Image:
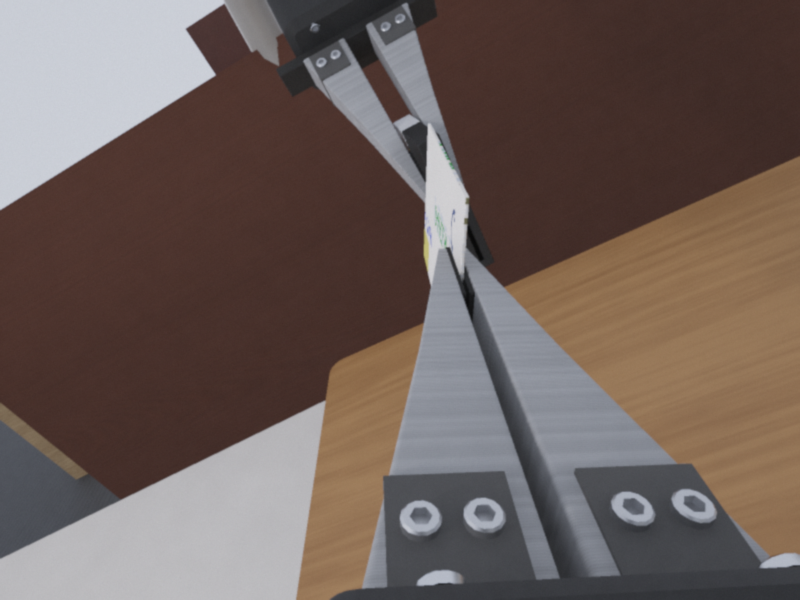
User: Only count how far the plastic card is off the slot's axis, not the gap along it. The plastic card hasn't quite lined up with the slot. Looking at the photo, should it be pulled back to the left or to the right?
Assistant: It should be pulled back to the right.

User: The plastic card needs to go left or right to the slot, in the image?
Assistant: Right

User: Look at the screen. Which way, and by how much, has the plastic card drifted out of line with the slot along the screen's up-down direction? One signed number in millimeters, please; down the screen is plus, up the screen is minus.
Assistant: -8.0 mm

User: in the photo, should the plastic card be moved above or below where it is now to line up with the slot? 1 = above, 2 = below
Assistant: 2

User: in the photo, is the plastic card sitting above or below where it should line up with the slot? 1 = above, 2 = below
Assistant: 1

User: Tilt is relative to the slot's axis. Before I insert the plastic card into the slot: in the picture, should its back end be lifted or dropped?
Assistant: Lifted

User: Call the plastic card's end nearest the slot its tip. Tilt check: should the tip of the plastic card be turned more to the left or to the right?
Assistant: left

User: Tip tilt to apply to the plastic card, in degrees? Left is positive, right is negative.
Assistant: +6°

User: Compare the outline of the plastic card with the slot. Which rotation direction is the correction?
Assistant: Counterclockwise

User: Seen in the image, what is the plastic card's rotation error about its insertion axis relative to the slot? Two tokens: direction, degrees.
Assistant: clockwise 26
